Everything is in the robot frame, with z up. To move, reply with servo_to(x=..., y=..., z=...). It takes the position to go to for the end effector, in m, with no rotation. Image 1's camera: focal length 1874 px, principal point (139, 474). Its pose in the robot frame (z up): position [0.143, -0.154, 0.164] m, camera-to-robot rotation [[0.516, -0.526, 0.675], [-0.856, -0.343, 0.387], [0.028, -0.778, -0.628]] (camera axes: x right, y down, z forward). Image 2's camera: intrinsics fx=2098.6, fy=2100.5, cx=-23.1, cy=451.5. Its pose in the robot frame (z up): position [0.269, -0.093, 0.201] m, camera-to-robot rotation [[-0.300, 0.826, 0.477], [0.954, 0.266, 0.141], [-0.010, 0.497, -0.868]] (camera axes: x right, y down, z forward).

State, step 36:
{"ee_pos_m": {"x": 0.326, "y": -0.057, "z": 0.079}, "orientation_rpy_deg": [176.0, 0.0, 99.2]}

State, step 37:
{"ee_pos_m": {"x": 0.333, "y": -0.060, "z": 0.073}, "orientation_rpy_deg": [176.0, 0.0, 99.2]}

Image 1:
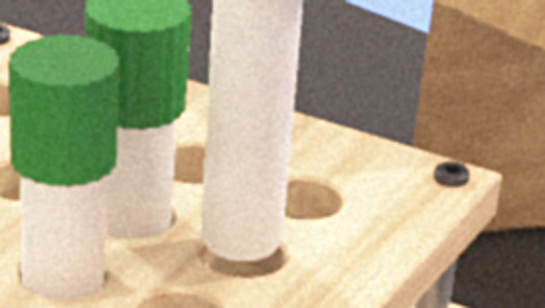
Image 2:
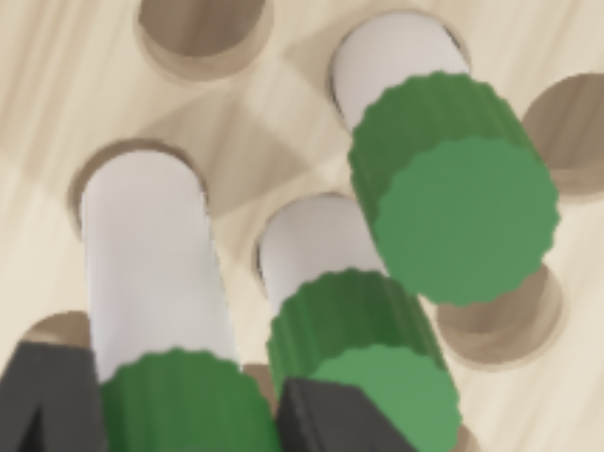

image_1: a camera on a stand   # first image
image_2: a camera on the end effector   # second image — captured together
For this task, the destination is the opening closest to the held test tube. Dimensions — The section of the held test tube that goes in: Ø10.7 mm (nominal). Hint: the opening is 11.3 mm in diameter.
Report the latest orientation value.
[176.0, 0.0, 99.2]

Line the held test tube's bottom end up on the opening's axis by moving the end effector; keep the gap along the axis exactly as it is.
servo_to(x=0.334, y=-0.060, z=0.073)

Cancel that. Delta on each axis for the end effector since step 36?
{"x": 0.007, "y": -0.003, "z": -0.006}
